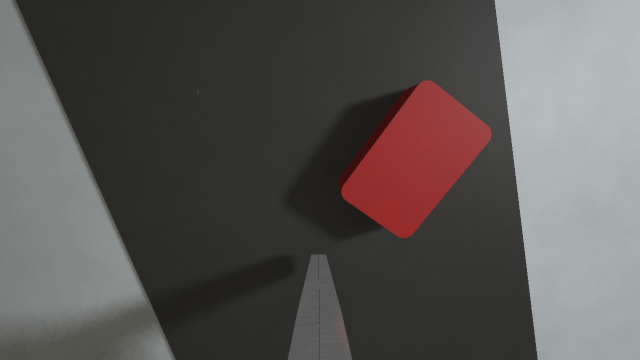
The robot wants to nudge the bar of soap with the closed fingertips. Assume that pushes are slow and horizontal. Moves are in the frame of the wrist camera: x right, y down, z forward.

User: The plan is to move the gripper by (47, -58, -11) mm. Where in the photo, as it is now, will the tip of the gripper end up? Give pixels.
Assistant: (394, 175)

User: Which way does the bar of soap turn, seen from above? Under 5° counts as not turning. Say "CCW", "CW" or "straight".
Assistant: straight

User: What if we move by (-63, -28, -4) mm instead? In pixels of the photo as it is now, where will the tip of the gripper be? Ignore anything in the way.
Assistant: (220, 221)

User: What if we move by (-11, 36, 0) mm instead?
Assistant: (301, 317)
